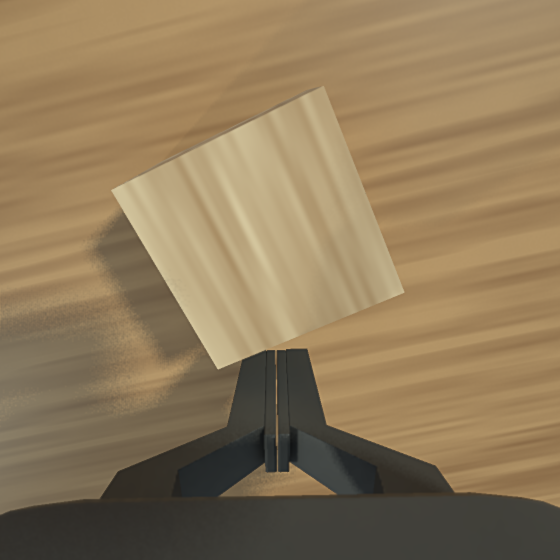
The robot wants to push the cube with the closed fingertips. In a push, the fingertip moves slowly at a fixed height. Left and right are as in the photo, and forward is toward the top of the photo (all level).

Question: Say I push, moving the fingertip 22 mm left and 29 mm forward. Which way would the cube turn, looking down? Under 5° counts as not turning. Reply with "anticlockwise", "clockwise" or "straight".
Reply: clockwise

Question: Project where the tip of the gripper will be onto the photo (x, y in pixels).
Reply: [178, 255]

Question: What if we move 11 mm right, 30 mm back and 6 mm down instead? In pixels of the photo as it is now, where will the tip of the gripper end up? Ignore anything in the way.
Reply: [316, 444]

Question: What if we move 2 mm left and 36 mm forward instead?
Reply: [265, 223]
